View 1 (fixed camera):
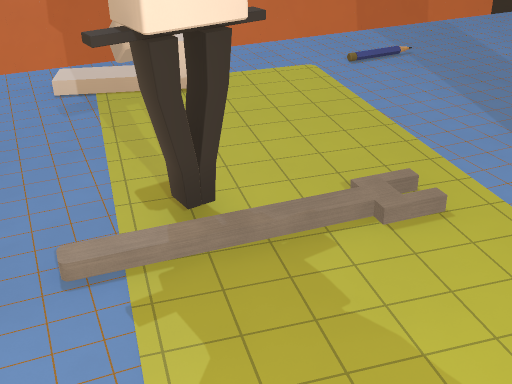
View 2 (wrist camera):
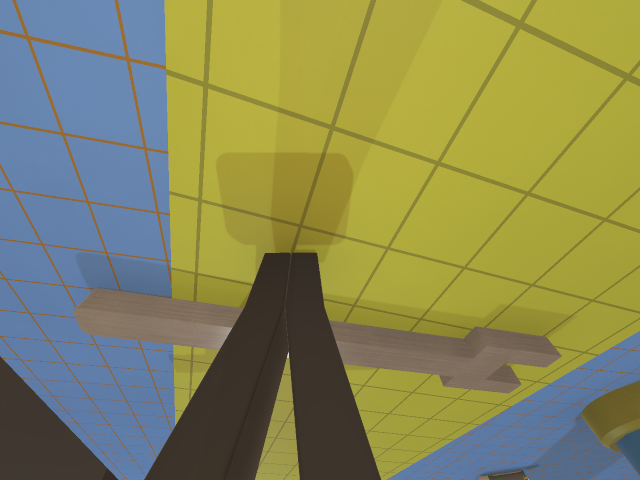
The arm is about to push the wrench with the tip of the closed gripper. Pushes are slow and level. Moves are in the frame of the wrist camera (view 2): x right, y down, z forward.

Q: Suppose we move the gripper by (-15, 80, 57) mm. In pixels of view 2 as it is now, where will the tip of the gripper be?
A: (277, 390)

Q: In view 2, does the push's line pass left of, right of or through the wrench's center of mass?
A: Left of it

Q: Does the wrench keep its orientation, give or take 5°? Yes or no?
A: No
